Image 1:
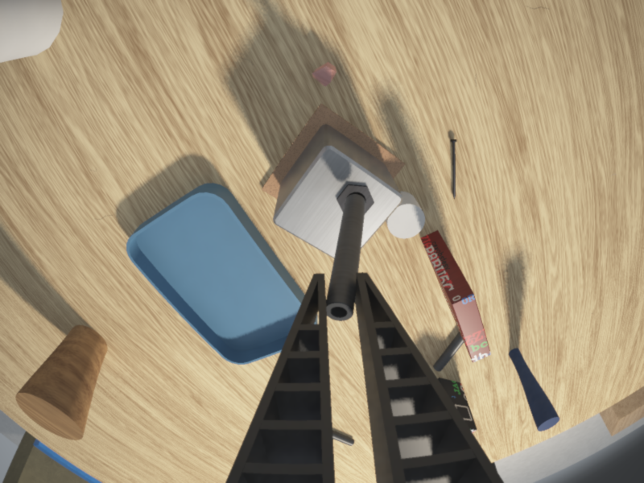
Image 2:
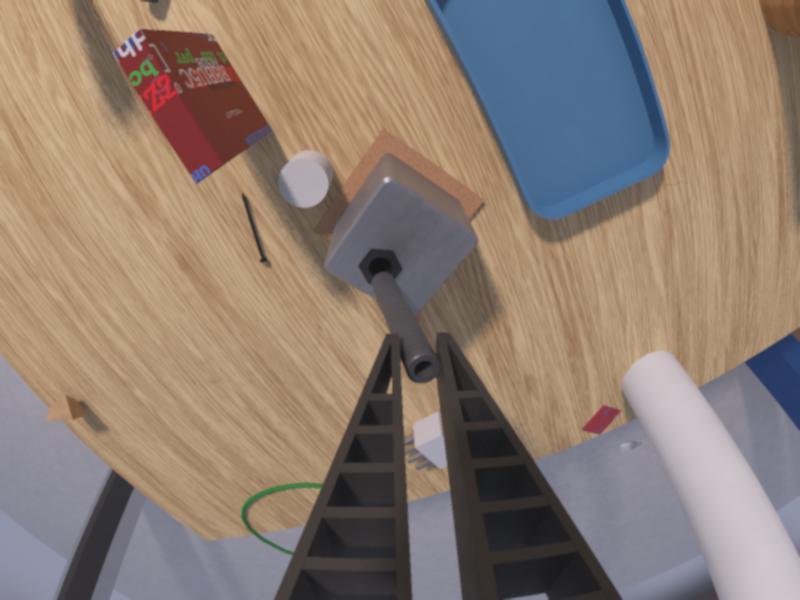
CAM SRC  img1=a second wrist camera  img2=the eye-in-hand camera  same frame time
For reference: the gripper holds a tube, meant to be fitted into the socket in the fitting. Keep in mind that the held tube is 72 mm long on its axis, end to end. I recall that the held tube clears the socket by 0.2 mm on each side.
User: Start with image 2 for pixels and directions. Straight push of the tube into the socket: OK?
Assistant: No. Swing the tube's rear end 10 degrees left and 8 degrees away from the camera, pivoting on its tip. Shift the tube 1.4 mm left and 3.1 mm towards the camera. Then guide it straight in.
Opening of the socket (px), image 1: (355, 201)
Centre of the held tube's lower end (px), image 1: (355, 202)
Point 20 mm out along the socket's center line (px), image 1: (359, 218)
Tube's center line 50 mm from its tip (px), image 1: (345, 269)
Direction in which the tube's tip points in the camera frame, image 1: [0.15, -0.62, 0.77]
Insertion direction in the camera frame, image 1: [-0.02, -0.51, 0.86]
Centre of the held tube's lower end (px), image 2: (383, 283)
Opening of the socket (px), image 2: (380, 268)
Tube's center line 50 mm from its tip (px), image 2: (407, 335)
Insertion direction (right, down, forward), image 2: [-0.02, -0.51, 0.86]
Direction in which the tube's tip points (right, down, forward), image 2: [-0.19, -0.38, 0.90]
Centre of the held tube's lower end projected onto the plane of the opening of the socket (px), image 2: (383, 274)
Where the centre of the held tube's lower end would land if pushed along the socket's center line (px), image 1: (353, 196)
